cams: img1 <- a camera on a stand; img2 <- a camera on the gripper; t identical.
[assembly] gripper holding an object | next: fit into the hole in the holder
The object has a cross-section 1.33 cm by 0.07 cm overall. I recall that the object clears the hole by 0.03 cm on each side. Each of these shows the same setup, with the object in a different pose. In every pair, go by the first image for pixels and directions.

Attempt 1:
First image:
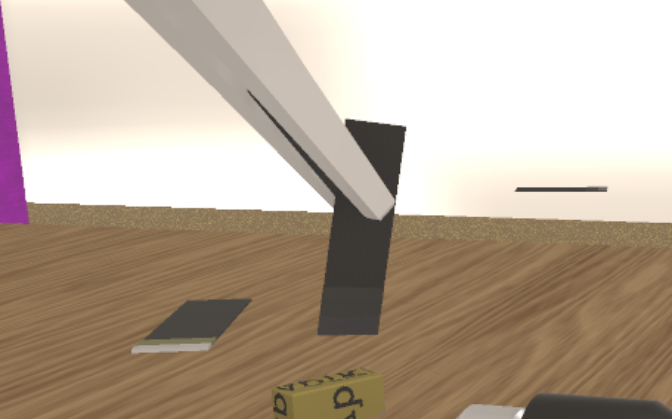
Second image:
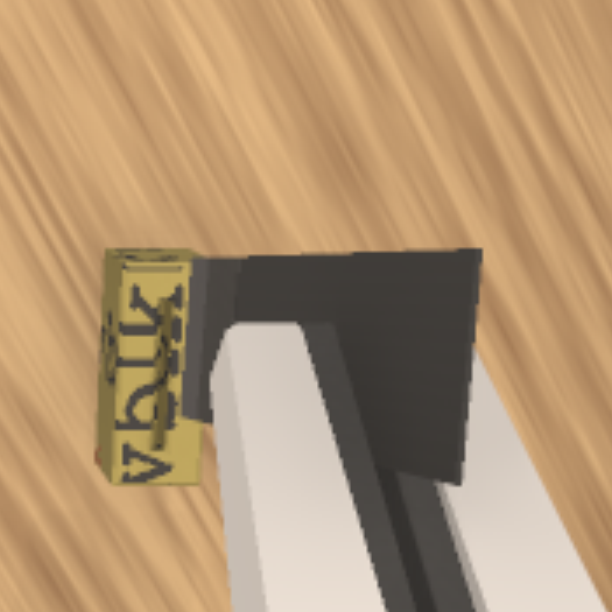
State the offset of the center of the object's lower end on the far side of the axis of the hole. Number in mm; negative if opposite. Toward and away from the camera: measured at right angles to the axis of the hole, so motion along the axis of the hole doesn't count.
3
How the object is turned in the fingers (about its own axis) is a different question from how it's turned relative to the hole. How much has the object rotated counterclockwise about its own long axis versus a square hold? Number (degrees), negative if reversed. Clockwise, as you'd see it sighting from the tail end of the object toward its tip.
-3
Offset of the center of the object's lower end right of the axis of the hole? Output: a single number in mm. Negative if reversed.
5
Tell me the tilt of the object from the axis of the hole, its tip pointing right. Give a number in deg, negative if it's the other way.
-11
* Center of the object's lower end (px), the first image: (347, 334)

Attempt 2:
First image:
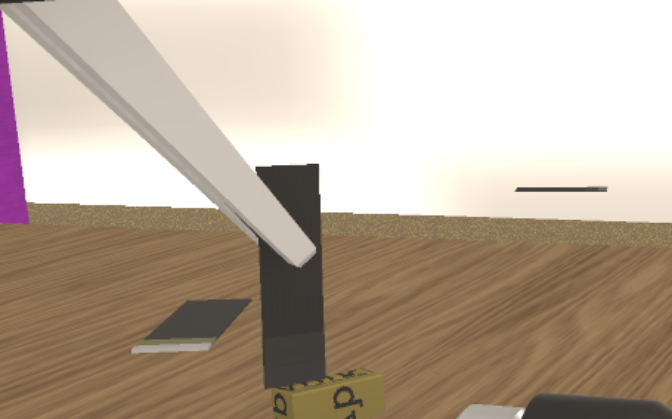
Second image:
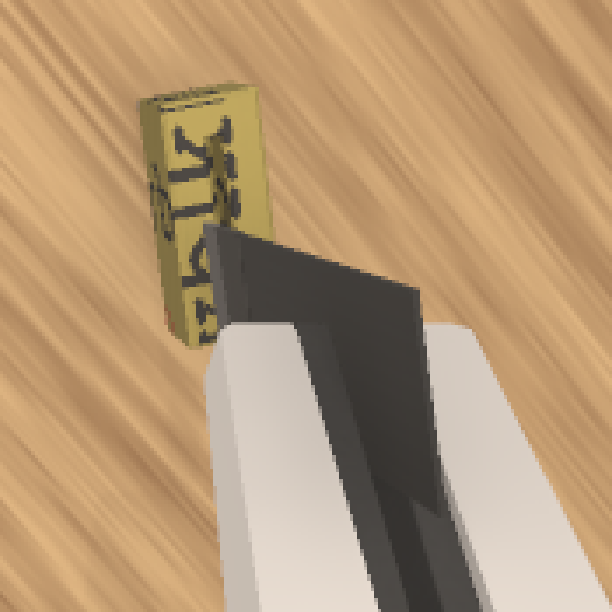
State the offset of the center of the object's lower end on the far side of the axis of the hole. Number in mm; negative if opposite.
-2
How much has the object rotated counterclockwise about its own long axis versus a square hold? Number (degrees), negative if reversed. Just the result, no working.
11
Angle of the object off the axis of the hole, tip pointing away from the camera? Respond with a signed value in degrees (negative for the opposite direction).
-1
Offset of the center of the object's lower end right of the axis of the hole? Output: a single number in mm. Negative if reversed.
-6
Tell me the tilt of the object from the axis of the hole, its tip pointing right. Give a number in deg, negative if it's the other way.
-2
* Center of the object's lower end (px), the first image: (295, 383)

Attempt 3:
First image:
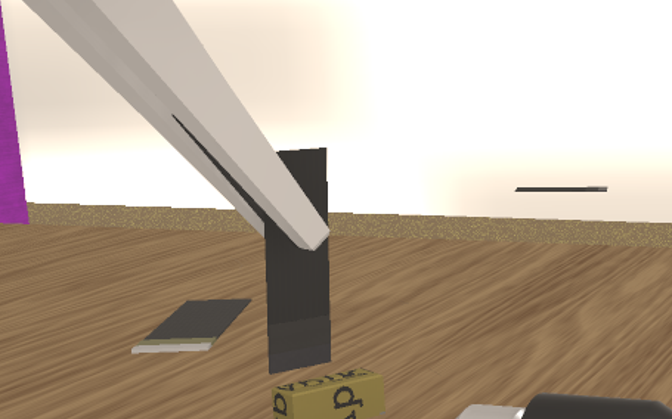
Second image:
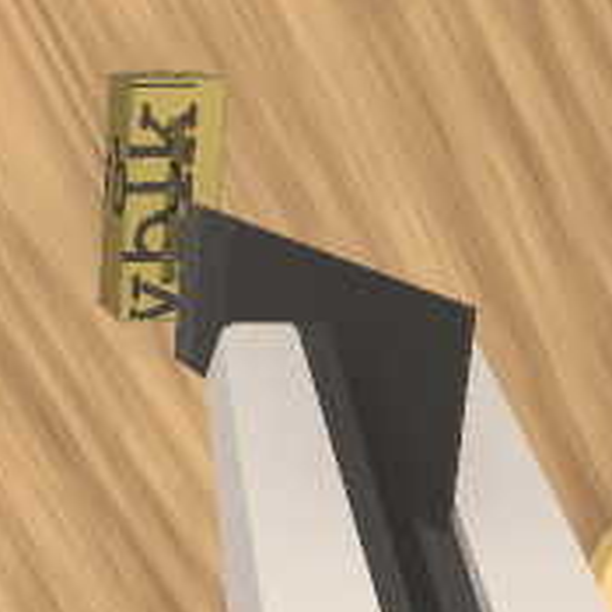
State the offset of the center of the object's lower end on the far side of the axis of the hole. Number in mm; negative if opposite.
-3
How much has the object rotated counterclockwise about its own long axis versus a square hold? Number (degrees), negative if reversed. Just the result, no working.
0
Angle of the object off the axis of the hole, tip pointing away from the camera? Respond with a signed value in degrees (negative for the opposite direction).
4
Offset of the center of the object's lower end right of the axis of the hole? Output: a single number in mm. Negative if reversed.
-5
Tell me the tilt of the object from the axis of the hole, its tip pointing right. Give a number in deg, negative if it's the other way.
-3
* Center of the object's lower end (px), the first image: (300, 367)

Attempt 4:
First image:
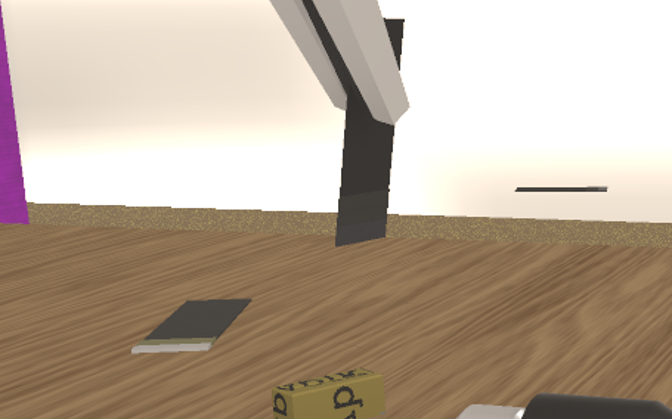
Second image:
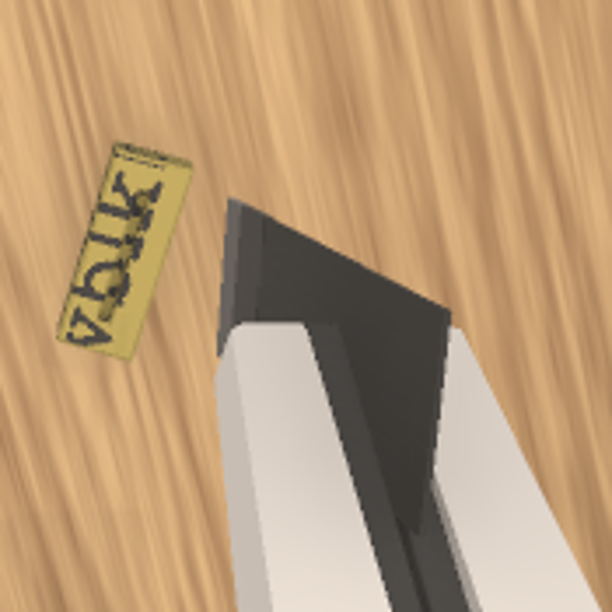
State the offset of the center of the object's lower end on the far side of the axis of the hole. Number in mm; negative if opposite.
-3
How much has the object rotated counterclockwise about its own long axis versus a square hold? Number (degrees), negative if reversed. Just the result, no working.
0
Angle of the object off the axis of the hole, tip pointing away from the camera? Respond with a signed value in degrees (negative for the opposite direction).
7
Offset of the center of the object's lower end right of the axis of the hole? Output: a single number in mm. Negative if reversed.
8
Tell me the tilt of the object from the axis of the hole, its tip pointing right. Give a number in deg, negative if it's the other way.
-8
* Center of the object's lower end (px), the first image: (360, 241)
